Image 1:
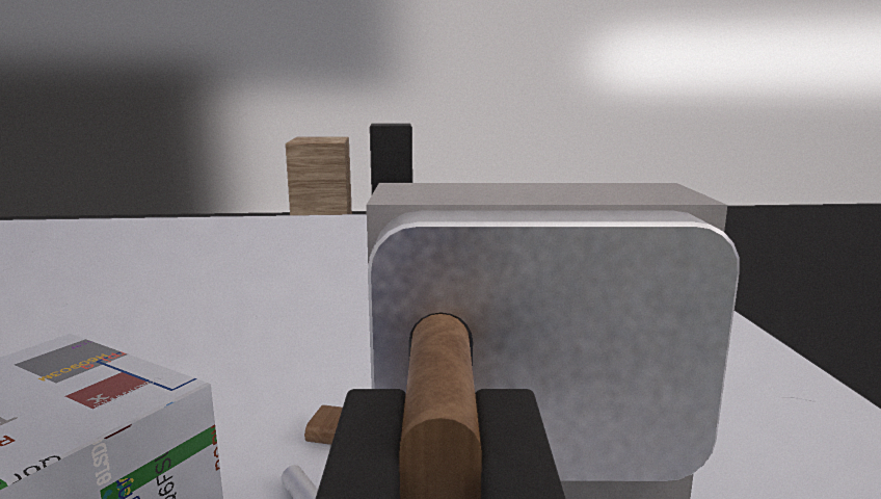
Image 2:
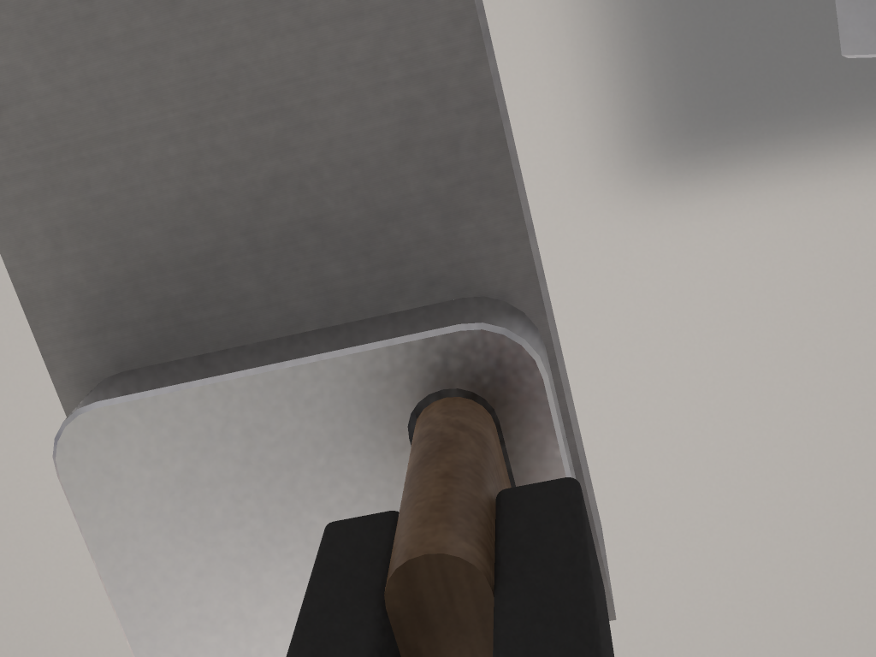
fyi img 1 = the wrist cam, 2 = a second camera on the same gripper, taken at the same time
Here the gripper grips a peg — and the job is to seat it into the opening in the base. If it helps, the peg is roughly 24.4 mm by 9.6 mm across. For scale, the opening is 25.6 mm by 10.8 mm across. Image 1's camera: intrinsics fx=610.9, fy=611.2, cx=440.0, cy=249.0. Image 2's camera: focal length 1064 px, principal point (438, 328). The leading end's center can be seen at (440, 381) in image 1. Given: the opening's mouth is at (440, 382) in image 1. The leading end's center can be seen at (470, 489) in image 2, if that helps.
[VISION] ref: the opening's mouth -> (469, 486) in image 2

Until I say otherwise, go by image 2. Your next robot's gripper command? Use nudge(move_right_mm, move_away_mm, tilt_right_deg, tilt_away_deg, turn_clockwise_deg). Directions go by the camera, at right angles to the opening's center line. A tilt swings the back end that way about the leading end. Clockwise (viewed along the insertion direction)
nudge(-0.2, -0.4, 0, 0, 0)
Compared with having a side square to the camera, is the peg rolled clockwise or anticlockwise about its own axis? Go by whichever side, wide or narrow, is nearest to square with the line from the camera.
anticlockwise
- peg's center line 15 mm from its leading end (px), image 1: (440, 429)
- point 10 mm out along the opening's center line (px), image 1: (440, 413)
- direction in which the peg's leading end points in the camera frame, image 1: [0.00, -0.27, 0.96]
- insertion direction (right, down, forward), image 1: [0.00, -0.27, 0.96]
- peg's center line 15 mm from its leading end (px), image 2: (465, 560)
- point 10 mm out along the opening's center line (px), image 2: (466, 531)
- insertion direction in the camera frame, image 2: [0.06, -0.36, 0.93]
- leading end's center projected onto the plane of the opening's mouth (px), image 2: (470, 489)
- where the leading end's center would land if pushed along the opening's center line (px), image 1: (440, 380)
